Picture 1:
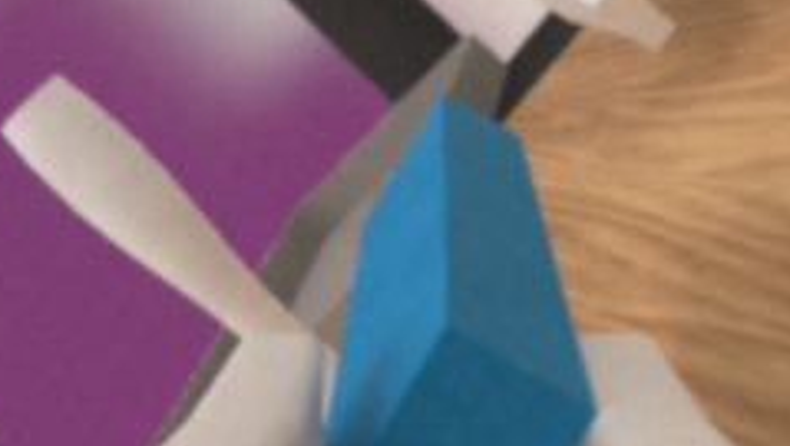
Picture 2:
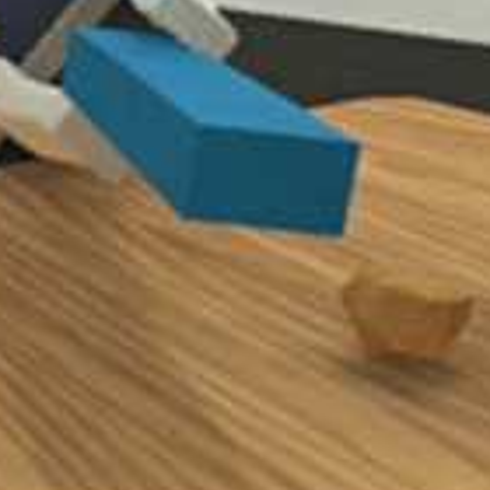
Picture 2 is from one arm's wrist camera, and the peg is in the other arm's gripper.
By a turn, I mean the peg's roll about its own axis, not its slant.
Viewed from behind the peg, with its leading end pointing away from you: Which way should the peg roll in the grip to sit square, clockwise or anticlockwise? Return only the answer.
anticlockwise
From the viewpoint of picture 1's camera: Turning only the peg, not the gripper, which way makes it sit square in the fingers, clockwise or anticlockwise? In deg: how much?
anticlockwise, 31 deg
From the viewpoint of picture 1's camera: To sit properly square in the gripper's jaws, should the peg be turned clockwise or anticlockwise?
anticlockwise
